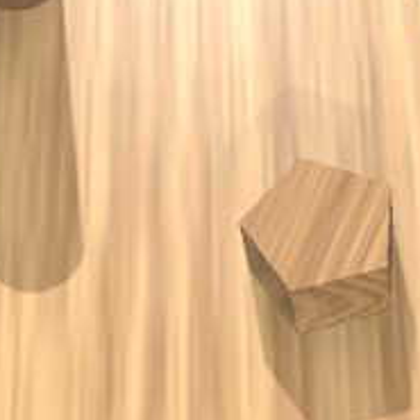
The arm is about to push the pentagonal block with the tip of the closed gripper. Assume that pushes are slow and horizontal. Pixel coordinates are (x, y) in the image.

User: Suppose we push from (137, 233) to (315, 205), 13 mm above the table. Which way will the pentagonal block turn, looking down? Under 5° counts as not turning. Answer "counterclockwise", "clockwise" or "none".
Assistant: clockwise

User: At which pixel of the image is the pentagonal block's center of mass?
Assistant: (324, 247)
